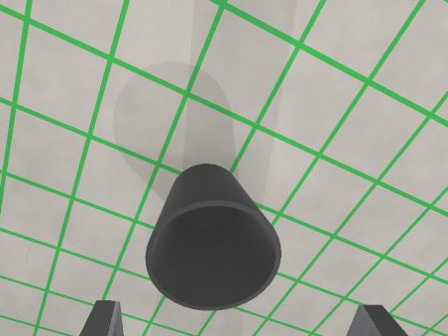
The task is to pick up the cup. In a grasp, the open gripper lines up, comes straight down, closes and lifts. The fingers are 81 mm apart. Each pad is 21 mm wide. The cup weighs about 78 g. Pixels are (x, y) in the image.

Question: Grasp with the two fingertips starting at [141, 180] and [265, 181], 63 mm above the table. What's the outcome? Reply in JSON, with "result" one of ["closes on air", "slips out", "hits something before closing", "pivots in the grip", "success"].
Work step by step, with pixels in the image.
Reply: Way in: clear.
The fingers overlap it by 32 mm from their tips.
They meet a corner or a slope.
That's too steep for friction to hold.
Answer: {"result": "slips out"}
